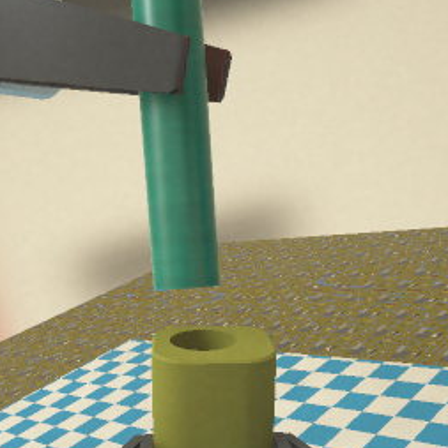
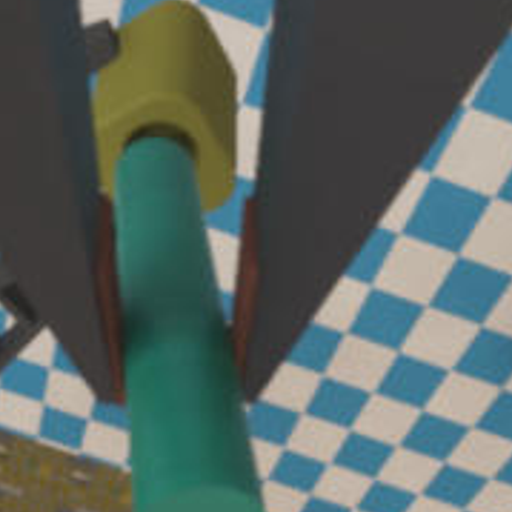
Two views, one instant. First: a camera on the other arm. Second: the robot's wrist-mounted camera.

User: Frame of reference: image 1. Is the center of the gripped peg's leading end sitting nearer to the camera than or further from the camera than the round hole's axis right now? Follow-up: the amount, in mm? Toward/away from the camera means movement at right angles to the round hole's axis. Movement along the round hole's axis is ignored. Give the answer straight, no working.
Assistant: Further, 2 mm
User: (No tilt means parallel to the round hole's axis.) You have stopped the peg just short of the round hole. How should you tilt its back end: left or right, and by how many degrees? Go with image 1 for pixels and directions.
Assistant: Right, 4°
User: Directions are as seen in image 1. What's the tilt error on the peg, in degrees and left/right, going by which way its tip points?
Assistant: 4° right
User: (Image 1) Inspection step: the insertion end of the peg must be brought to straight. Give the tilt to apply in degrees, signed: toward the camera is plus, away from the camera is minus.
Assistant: -11°
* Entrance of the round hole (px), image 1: (203, 339)
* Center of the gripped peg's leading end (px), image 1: (187, 287)
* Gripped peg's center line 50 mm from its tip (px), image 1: (170, 57)
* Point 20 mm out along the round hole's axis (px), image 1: (203, 253)
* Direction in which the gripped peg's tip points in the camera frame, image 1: [0.07, 0.99, 0.11]
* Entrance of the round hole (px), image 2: (161, 158)
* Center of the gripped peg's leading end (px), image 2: (155, 178)
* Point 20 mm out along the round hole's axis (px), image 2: (154, 226)
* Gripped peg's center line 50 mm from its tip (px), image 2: (178, 352)
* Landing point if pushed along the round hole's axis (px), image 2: (159, 139)
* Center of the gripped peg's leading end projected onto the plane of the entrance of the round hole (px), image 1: (187, 337)
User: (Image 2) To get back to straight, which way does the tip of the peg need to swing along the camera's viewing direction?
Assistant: Toward the camera
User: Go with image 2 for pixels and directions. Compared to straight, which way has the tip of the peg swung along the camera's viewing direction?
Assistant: Away from the camera
